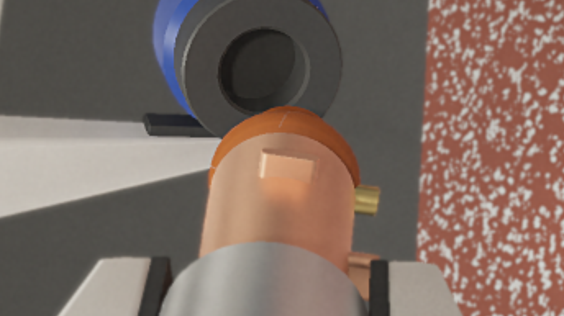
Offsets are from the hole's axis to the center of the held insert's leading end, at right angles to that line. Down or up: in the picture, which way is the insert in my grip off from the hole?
down

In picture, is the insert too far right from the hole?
No

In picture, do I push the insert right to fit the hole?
Yes

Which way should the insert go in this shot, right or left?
It should go right.

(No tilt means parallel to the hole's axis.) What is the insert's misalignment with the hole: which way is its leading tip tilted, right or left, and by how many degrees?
Right, 18.3 degrees

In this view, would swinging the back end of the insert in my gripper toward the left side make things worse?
Yes
